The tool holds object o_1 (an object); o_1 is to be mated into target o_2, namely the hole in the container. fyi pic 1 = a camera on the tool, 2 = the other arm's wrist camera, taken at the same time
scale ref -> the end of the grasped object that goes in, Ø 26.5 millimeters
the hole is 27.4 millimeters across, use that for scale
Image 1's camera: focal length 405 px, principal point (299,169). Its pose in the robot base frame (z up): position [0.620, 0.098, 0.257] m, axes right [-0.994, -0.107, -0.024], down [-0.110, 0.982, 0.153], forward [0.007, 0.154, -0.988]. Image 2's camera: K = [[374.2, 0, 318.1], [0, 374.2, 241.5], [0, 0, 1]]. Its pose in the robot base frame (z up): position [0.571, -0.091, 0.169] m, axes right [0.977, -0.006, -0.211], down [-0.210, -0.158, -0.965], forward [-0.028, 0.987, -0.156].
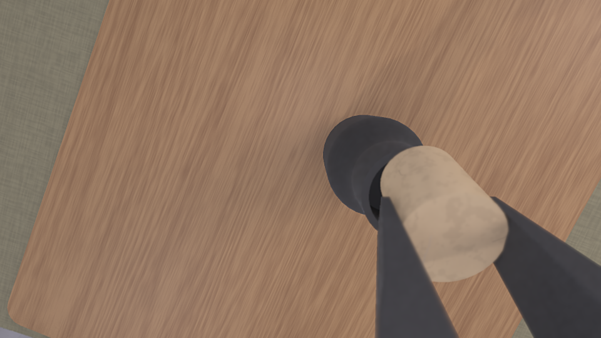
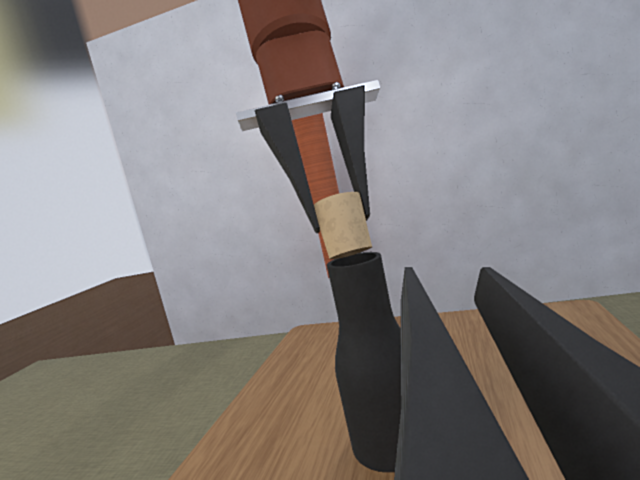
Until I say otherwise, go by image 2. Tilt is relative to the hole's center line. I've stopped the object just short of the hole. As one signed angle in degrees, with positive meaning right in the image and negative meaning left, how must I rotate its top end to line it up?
4°

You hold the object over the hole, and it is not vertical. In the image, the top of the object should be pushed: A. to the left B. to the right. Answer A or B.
B

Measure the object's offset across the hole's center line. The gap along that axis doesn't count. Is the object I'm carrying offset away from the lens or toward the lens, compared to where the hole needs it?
It's offset toward the lens.

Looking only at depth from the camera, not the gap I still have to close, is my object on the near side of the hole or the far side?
It's on the near side.

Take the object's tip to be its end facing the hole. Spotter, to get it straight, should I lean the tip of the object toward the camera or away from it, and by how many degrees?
Away from the camera, 18°

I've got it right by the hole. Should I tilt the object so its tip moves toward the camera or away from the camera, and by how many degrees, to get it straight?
Tip away from the camera, 18°
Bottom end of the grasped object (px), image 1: (419,181)
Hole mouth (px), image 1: (409,195)
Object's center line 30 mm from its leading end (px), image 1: (449,236)
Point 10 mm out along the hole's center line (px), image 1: (416,202)
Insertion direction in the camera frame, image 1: [0.02, -0.15, 0.99]
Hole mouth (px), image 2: (353,259)
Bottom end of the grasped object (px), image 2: (350,253)
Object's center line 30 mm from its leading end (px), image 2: (336,203)
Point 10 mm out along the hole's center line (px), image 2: (350,242)
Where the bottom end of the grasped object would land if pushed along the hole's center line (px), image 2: (352,262)
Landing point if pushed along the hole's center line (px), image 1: (415,178)

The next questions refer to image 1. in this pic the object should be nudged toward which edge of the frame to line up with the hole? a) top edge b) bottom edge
b

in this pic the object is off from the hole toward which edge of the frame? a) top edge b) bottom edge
a

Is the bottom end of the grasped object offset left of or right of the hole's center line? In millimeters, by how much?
Right, 1.7 mm

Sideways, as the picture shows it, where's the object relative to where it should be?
Too far right
